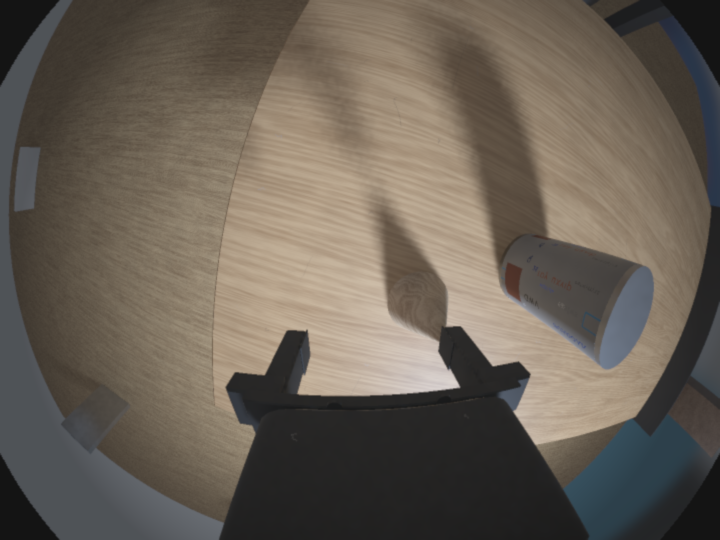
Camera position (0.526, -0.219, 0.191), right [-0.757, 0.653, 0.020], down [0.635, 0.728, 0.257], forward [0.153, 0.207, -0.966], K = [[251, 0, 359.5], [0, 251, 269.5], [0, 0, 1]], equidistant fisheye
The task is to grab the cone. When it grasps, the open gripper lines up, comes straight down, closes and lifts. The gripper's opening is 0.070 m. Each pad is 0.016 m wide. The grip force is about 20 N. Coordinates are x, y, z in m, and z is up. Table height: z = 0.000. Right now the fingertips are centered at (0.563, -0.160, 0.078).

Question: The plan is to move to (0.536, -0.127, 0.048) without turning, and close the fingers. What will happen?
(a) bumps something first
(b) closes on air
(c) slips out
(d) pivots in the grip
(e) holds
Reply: e

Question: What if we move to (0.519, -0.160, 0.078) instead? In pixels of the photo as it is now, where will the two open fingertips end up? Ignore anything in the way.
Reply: (372, 292) and (500, 288)

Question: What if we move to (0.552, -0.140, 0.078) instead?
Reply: (350, 355) and (472, 348)

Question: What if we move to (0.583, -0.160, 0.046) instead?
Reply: (296, 334) and (401, 333)

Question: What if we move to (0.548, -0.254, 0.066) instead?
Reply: (218, 190) and (346, 180)

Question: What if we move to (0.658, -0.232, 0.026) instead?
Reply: (187, 308) and (258, 312)

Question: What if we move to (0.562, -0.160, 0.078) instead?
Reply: (310, 341) and (440, 337)

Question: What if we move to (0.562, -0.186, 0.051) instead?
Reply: (288, 289) and (404, 287)

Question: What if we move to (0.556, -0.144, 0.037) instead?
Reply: (342, 321) and (442, 318)
